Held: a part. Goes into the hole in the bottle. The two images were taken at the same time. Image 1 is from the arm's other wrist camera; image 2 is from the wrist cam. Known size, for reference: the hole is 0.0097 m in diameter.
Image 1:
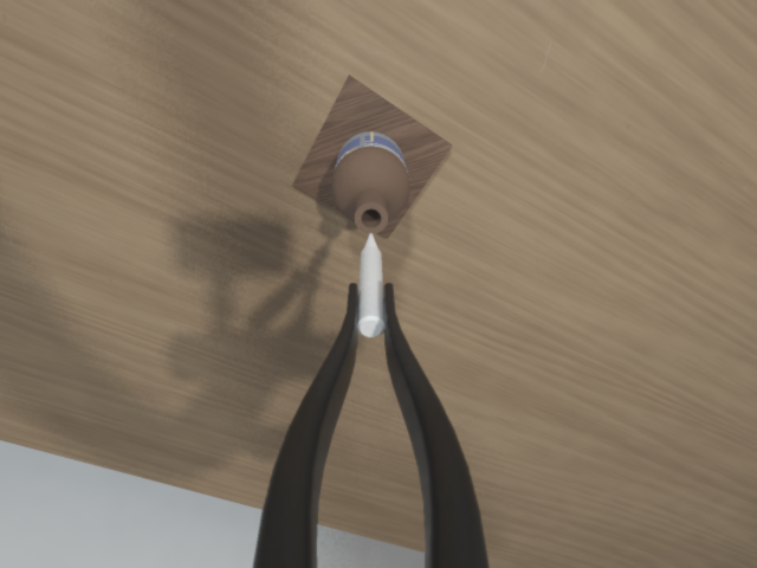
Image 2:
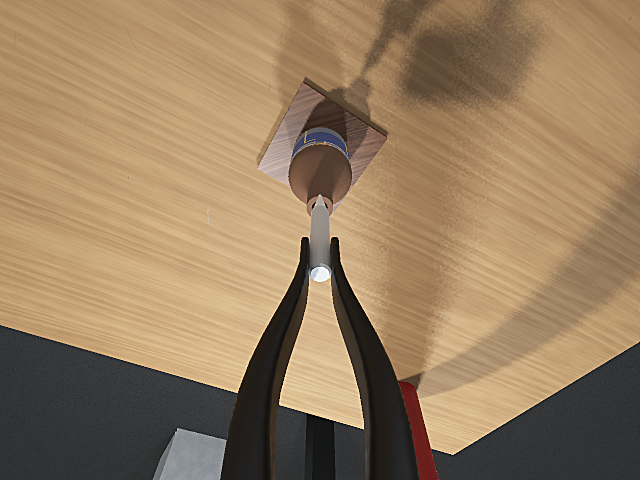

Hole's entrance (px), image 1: (371, 218)
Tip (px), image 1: (371, 234)
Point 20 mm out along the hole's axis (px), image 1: (371, 236)
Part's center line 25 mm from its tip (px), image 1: (371, 259)
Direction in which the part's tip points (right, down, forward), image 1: [0.00, -0.54, 0.84]
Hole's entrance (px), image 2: (319, 208)
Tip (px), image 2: (319, 195)
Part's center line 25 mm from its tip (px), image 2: (319, 216)
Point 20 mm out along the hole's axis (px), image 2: (319, 225)
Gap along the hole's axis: 0.2 mm
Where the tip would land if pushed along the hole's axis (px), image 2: (319, 195)
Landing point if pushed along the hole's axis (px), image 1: (371, 234)

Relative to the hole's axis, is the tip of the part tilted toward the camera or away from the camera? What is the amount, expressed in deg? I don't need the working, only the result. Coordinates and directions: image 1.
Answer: 1° toward

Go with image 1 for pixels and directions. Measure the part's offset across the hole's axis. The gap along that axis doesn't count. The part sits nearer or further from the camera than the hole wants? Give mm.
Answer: Further, 8.4 mm.

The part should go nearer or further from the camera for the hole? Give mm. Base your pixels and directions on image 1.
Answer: Nearer, 8.4 mm.
